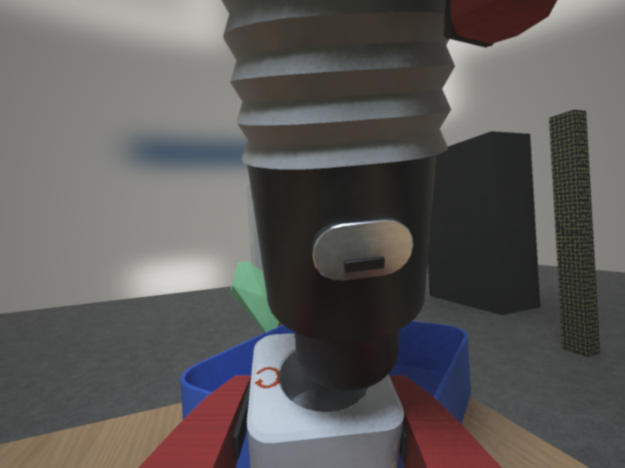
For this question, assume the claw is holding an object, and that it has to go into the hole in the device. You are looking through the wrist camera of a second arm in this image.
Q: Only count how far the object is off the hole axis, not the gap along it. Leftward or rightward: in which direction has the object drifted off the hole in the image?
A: Rightward
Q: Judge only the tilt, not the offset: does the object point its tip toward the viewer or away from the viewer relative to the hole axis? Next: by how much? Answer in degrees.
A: away, 5°
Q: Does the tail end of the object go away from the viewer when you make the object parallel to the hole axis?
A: yes
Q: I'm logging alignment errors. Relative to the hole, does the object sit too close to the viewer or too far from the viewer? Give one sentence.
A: It sits too close to the viewer.
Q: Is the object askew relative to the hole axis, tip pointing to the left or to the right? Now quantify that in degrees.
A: right, 4°
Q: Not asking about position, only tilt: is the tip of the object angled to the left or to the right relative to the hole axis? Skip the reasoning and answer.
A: right
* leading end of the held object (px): [346, 350]
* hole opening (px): [324, 371]
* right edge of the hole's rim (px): [369, 374]
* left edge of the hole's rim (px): [279, 369]
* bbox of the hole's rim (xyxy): [279, 342, 369, 410]
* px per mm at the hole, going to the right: 4.8
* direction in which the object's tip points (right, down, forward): [0.06, 0.92, 0.39]
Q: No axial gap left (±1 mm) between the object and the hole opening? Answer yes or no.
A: no
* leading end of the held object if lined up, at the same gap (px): [325, 333]
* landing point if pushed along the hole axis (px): [344, 391]
